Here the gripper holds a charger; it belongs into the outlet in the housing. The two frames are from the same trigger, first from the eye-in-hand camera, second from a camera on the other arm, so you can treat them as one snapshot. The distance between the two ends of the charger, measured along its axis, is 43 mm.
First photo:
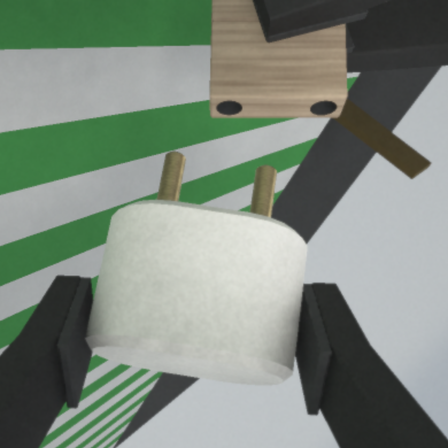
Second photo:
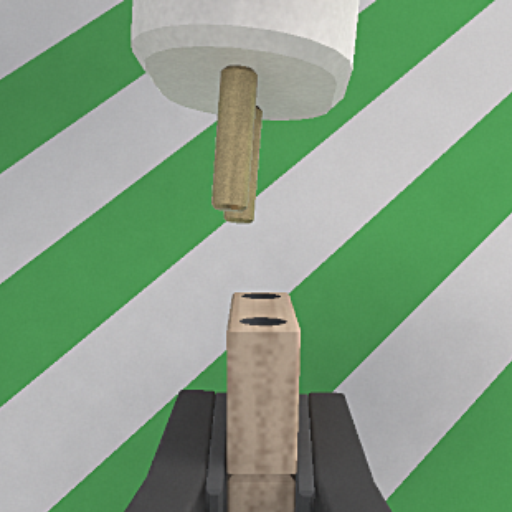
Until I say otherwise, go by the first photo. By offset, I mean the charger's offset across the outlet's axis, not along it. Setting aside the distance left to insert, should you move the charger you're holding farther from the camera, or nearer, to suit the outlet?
Nearer
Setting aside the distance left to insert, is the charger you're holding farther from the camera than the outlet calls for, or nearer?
Farther
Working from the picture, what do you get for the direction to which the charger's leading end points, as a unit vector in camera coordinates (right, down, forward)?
[0.16, -0.95, 0.26]
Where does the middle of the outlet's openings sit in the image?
(276, 108)
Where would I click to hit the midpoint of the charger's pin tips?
(221, 162)
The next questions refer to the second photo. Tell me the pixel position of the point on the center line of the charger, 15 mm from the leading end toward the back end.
(243, 96)
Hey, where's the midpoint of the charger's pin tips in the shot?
(234, 217)
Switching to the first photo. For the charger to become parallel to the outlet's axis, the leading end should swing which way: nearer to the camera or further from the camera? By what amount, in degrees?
nearer, 4.7°
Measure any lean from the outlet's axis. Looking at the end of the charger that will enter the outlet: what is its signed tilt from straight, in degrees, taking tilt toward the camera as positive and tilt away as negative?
-4.7°
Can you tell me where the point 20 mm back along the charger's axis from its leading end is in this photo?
(206, 251)
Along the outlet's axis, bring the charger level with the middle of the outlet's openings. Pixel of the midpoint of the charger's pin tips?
(222, 117)
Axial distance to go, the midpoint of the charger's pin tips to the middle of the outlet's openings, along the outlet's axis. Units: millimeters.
10.1 mm
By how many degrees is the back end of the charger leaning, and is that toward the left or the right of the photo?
7.2°, toward the left.
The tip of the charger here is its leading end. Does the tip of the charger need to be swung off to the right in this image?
No.
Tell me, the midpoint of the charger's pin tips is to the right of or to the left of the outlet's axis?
left
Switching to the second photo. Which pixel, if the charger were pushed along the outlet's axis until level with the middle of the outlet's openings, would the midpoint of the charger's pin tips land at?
(234, 294)
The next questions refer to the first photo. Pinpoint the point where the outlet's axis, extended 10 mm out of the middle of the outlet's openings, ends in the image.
(276, 153)
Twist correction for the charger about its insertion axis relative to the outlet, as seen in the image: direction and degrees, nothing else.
counterclockwise 2.8°
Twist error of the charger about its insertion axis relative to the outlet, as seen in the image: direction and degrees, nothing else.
clockwise 2.8°
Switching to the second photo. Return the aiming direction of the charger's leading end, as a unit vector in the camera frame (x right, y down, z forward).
[-0.09, 0.97, 0.21]
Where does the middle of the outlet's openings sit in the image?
(262, 307)
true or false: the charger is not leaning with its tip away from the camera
true
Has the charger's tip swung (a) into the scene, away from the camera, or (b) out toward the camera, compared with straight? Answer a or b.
b
